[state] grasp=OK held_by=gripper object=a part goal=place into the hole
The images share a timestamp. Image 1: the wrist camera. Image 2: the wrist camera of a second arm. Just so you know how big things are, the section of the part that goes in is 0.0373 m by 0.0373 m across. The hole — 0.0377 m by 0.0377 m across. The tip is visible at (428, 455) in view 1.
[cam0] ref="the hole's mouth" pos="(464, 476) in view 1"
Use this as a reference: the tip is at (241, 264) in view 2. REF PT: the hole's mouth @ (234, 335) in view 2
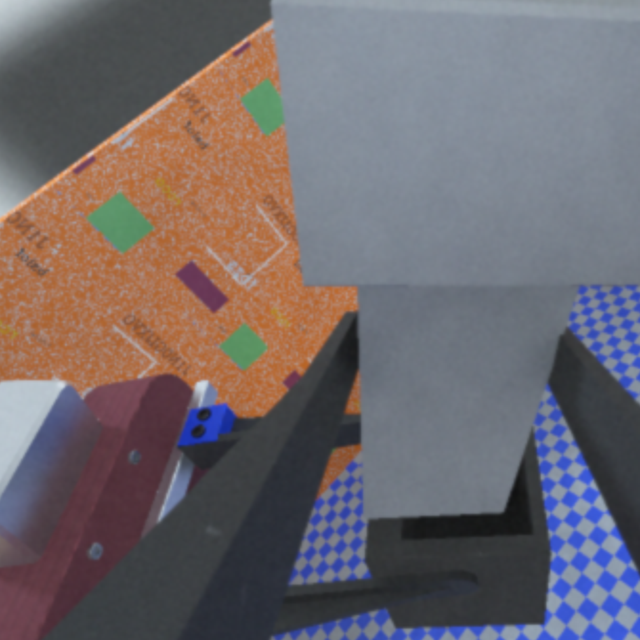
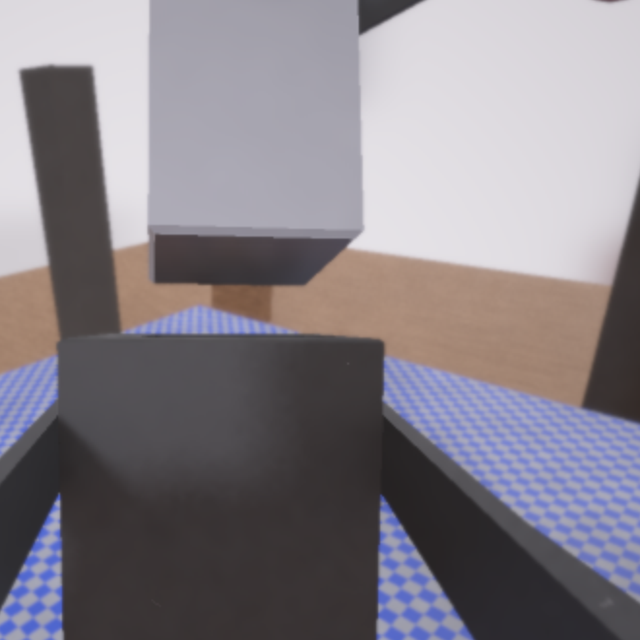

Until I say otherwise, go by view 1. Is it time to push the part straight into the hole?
Not yet. Tilt the part's back end 10° to the left, pivoting on its tip. Twist it 5° clockwise, as seen from its back end. Move the part 10 mm to the right. Then guide it straight in.
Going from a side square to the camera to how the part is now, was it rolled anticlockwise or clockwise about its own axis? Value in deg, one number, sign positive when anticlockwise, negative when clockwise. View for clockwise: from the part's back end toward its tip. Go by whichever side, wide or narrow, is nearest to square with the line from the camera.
11
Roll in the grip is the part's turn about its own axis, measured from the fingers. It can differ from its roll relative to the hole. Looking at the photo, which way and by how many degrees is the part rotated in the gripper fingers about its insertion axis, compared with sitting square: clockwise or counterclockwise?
counterclockwise, 4°
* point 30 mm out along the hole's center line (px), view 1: (457, 420)
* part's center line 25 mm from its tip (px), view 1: (435, 404)
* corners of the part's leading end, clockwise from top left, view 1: (367, 407), (479, 404), (497, 510), (368, 516)
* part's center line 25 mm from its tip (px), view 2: (240, 145)
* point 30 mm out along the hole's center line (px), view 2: (234, 196)
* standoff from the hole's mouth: 14 mm
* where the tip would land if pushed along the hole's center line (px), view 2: (240, 336)
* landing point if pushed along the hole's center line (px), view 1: (433, 480)
